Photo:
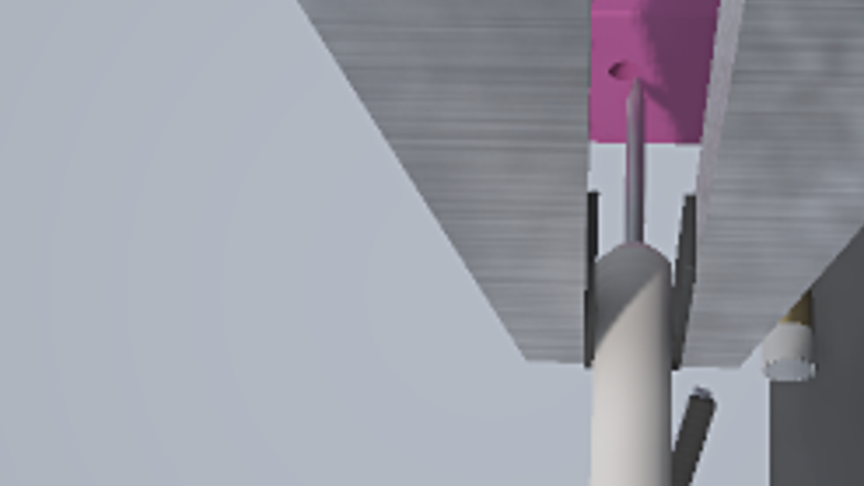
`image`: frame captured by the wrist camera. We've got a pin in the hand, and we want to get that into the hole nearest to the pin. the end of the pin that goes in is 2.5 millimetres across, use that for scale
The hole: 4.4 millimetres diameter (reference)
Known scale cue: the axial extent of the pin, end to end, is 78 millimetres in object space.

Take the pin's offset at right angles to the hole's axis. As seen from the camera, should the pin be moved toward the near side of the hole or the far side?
near
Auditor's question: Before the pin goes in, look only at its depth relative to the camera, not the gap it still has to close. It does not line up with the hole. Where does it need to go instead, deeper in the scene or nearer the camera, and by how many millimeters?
Nearer the camera, 1.3 mm
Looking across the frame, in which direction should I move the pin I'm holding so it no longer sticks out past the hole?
To the left.
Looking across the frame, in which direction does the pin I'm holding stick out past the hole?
To the right.
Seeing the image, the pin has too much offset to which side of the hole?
The right
